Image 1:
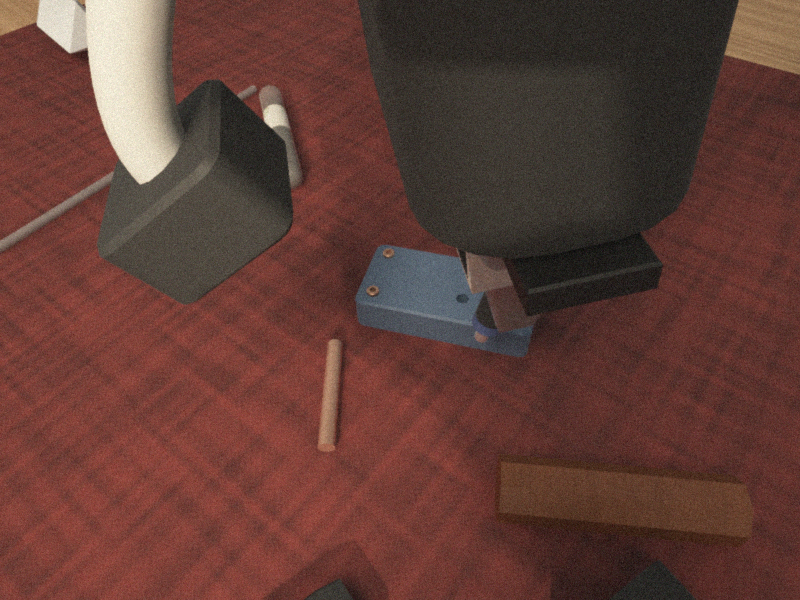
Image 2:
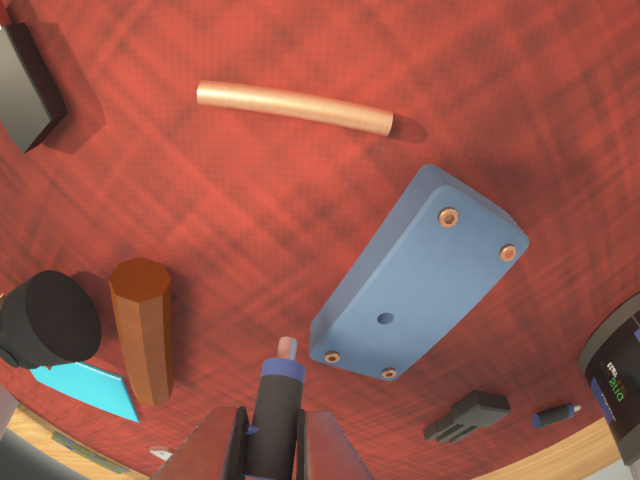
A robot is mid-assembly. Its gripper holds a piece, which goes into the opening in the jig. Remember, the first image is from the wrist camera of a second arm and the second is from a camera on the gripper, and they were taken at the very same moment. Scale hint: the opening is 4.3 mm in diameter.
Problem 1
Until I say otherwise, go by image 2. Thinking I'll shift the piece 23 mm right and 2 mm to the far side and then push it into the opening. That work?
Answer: No. Tilt the piece's tail end 5° right and 11° to the near side, pivoting on its leading end. Then make that move, and guide it straight in.

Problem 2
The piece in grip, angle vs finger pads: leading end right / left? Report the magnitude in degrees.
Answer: Right, 6°

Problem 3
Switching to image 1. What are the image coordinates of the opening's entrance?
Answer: x=462, y=298

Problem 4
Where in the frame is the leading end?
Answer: x=480, y=337

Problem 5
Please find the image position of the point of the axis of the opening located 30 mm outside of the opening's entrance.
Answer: x=467, y=232

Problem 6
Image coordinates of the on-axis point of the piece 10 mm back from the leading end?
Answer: x=490, y=317

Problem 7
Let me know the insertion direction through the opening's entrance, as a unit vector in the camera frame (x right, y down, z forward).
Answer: [0.02, 0.66, 0.75]

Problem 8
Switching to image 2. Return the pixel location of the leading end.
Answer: x=288, y=340

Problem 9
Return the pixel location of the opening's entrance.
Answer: x=385, y=318

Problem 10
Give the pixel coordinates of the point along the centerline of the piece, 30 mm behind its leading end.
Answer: x=267, y=472

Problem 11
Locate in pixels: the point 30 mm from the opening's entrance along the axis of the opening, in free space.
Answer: x=402, y=429

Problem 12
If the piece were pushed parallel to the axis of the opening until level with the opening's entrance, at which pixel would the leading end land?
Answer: x=291, y=315

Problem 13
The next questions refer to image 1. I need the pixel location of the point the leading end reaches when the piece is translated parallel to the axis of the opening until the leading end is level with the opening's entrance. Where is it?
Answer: x=478, y=353

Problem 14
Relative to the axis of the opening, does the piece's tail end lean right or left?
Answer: Right

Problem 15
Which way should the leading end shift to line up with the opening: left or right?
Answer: Left

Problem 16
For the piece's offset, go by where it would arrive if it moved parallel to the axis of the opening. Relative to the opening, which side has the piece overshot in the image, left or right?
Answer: Right
